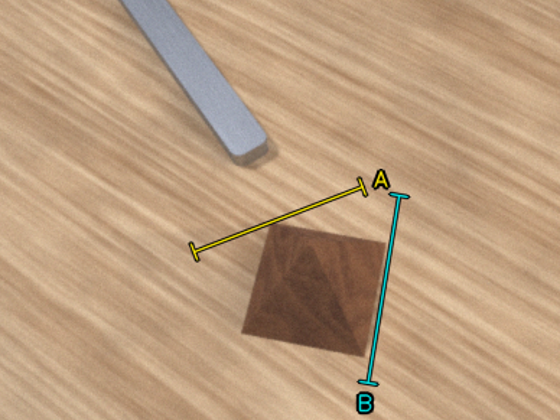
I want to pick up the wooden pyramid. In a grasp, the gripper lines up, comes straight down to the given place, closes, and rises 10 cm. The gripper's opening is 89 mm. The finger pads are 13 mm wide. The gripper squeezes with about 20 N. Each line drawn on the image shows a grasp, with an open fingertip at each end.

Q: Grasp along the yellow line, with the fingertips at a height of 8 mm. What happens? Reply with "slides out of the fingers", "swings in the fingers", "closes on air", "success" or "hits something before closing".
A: slides out of the fingers
